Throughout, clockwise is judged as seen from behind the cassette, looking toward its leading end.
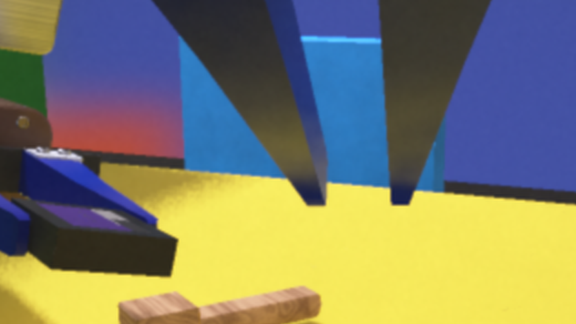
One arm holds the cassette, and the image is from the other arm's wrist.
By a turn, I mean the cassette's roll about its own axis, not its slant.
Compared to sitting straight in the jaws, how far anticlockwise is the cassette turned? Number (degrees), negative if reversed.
4

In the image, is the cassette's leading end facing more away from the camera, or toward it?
toward

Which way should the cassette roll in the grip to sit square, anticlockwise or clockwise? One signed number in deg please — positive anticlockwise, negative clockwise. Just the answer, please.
-4
